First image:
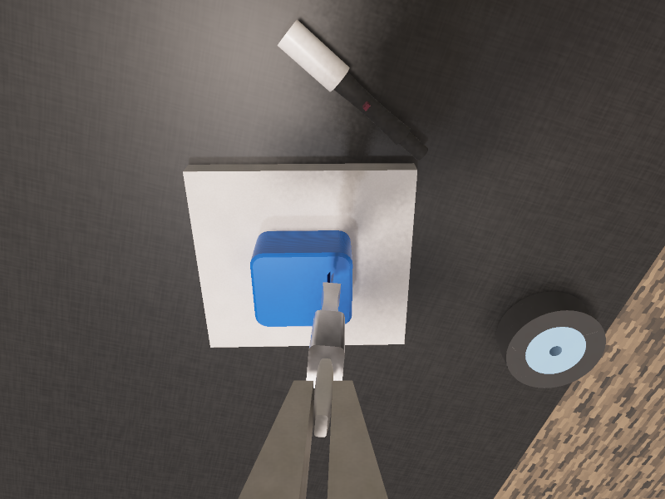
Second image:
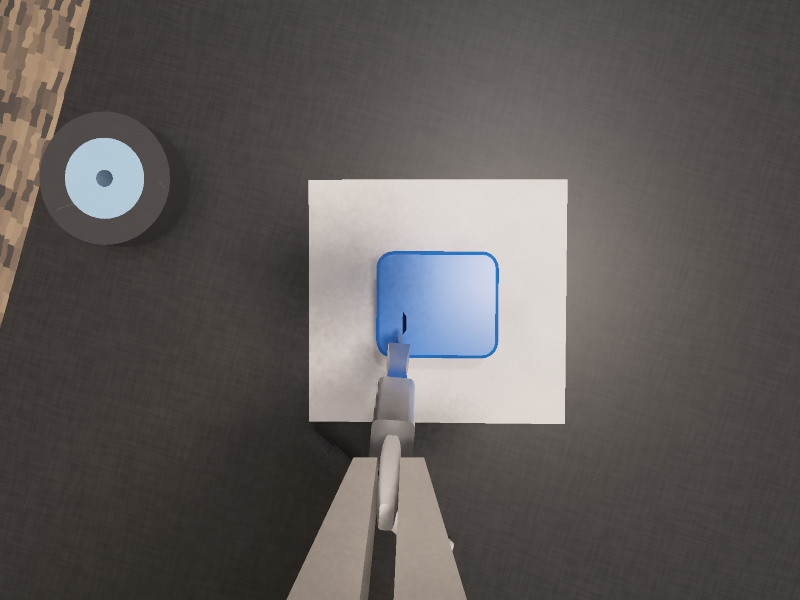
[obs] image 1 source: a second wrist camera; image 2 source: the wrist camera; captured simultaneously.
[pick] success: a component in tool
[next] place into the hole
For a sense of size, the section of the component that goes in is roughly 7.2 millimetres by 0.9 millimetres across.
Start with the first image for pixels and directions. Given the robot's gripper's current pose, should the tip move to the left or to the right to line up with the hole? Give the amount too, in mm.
1.3 mm left
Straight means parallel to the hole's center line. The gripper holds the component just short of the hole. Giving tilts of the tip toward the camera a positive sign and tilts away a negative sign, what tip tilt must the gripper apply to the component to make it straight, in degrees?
+13°
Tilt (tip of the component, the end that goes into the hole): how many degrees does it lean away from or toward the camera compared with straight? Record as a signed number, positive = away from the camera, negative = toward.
13°
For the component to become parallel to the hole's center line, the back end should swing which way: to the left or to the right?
right
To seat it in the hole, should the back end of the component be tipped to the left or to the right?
right
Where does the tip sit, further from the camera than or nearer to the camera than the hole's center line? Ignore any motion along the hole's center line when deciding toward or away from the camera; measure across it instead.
nearer
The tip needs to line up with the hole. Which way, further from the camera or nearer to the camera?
further
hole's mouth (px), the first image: [328, 279]
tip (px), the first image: [332, 280]
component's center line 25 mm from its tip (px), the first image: [330, 303]
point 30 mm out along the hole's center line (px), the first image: [328, 321]
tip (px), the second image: [399, 340]
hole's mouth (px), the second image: [404, 323]
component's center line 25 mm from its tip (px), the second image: [397, 367]
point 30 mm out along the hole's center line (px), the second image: [400, 331]
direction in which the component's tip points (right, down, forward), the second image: [0.00, -0.25, 0.97]
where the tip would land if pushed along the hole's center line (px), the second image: [400, 337]
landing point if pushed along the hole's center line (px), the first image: [331, 269]
